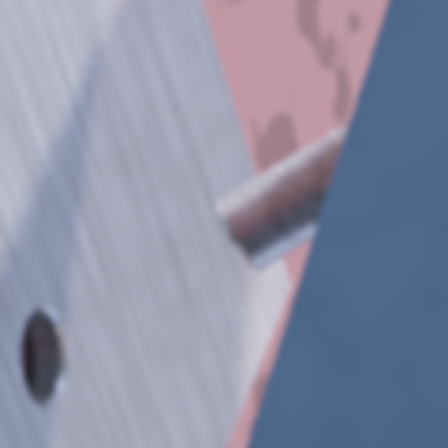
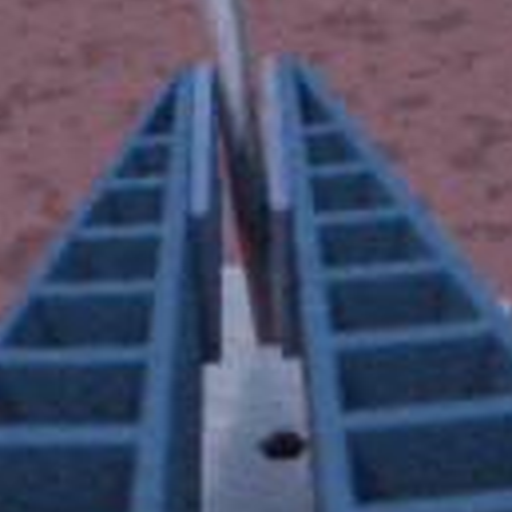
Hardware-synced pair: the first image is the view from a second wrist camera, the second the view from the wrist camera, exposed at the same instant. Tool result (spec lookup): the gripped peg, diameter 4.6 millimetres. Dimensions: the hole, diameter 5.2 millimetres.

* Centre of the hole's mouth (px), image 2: [283, 444]
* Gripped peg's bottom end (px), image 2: [275, 343]
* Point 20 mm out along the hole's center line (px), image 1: [390, 330]
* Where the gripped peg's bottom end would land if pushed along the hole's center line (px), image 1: [68, 252]

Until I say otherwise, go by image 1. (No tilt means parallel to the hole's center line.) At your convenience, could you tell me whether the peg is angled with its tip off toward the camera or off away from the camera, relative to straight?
Toward
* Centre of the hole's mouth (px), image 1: [44, 356]

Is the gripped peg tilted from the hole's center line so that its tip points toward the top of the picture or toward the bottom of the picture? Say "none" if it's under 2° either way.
Down
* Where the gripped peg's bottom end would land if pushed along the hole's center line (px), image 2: [279, 408]

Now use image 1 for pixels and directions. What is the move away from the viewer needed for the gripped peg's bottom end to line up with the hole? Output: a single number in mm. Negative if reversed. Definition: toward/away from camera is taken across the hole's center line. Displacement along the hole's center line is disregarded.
-3.6
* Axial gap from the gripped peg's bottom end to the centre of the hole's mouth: 10.1 mm
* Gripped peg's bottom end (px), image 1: [235, 239]
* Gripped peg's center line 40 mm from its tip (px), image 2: [219, 8]
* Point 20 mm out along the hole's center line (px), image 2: [274, 308]
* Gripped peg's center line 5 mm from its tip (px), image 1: [311, 191]

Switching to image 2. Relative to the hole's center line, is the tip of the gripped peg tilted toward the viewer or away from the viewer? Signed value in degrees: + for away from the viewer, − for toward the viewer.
-30

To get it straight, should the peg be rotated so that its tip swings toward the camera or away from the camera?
Away from the camera
